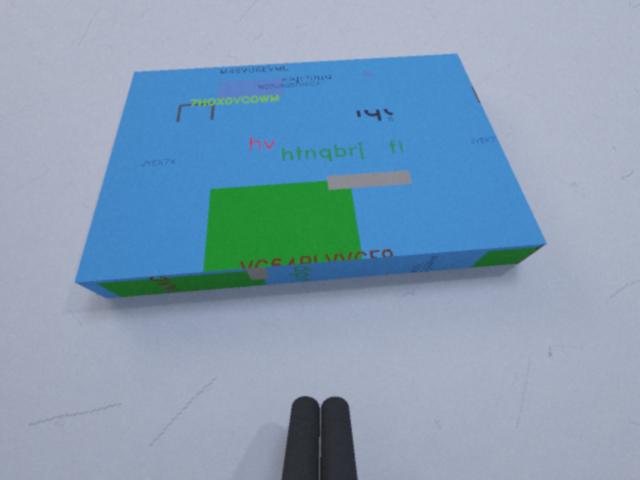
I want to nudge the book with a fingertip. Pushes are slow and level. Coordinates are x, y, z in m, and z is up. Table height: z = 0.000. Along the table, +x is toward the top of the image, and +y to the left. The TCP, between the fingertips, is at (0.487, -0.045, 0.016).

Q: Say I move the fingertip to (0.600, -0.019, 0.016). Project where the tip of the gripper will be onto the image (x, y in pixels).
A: (266, 147)

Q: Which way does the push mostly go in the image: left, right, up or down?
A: up

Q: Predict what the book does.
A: It slides, and turns clockwise by about 20° (seen from above).

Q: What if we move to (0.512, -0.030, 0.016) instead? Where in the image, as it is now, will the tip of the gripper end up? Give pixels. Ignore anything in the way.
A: (279, 333)

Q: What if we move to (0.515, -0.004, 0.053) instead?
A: (161, 293)

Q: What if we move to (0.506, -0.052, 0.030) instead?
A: (345, 345)

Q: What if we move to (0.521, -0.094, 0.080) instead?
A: (581, 216)

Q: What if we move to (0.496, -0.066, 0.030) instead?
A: (394, 381)
